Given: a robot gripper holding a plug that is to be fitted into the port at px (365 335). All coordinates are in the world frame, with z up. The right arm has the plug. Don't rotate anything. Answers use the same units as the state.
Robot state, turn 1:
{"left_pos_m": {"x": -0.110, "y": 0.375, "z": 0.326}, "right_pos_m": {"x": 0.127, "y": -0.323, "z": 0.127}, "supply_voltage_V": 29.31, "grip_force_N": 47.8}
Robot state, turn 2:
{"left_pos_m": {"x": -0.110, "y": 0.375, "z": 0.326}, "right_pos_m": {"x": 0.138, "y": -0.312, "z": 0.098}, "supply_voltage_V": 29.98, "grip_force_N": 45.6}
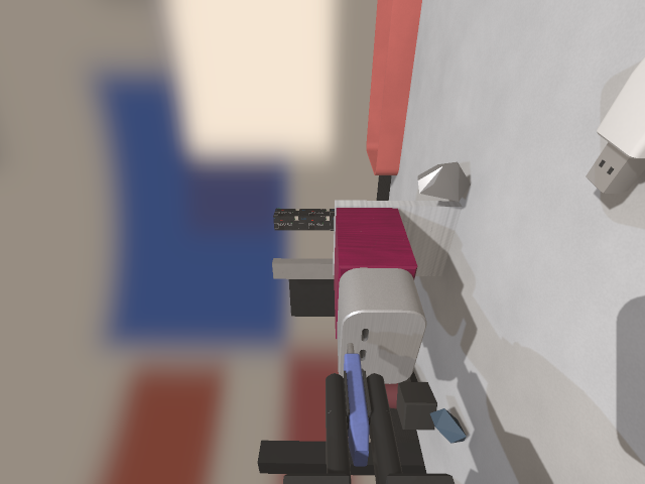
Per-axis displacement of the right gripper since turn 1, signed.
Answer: {"x": 0.011, "y": 0.011, "z": -0.029}
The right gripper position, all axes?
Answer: {"x": 0.138, "y": -0.312, "z": 0.098}
